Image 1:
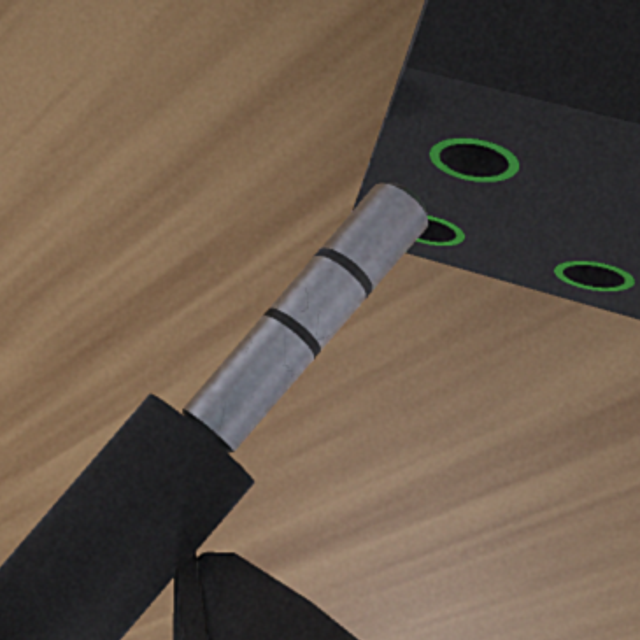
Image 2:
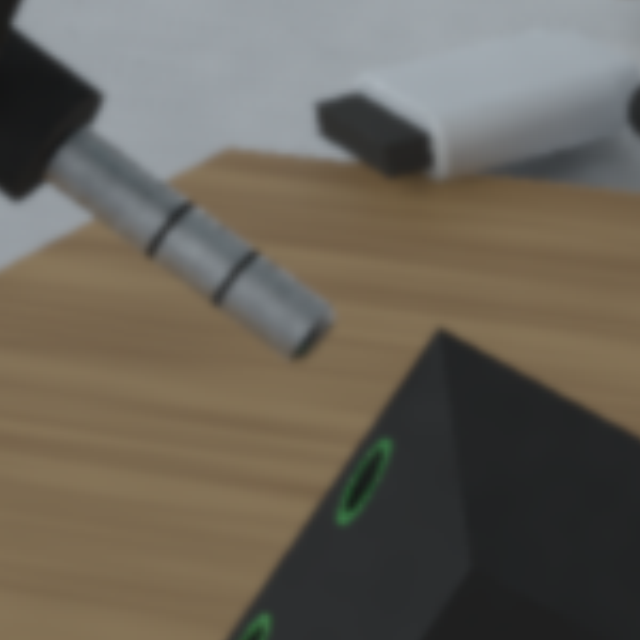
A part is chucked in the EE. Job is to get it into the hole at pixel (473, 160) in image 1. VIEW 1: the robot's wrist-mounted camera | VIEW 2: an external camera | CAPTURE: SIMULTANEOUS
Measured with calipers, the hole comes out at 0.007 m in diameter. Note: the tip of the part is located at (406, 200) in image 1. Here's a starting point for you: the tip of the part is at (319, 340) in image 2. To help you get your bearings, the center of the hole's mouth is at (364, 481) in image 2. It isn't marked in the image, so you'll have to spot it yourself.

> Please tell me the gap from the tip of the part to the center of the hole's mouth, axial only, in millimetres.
9.6 mm

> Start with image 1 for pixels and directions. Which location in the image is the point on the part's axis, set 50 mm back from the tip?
(62, 600)

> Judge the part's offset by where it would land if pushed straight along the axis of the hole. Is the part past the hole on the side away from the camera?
No

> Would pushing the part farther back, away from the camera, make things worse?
No

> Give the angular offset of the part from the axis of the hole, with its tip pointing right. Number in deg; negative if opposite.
21

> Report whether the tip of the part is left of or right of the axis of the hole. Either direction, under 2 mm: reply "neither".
Left

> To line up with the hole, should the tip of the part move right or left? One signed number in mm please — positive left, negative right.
-4.9

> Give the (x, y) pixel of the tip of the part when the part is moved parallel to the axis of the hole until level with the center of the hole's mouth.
(437, 108)

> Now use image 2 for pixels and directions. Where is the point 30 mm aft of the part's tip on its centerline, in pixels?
(58, 147)

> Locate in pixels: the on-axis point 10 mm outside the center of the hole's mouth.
(269, 431)

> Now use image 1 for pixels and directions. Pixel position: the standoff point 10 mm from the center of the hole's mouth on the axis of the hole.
(443, 248)

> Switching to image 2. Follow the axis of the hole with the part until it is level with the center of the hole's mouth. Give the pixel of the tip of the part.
(409, 389)
